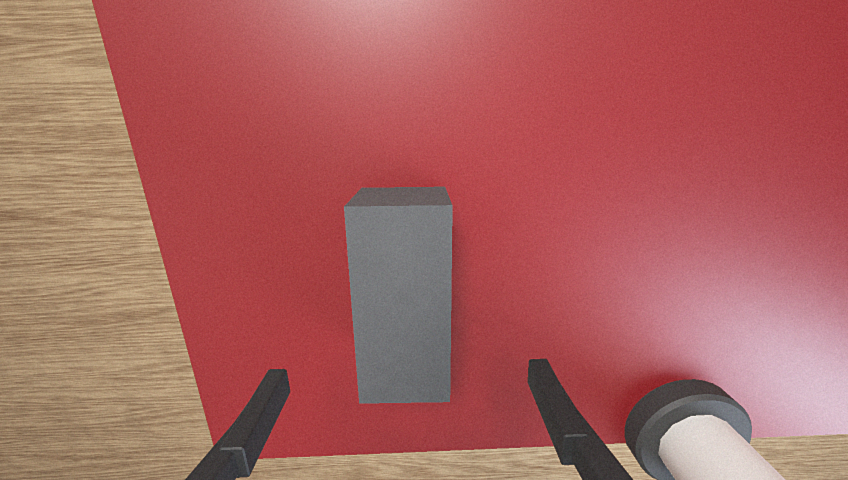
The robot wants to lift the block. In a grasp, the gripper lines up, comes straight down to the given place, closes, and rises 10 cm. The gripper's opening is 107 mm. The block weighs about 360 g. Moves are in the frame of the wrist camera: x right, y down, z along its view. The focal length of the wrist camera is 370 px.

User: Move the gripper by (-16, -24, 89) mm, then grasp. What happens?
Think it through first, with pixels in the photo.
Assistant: Open fingertips: (313, 296) and (468, 289)
Their height above the table: 12 mm
Way in: clear.
The fingers overlap it by 47 mm from their tips.
Width at the pads: 55 mm
Once gripped, the pads press on it head-on.
Weight: about 360 g
Center of mass: (404, 290), 10 mm horizontally from the middle of where it's gripped
The pads can hold that.
Answer: It's held firmly, and lifts cleanly.
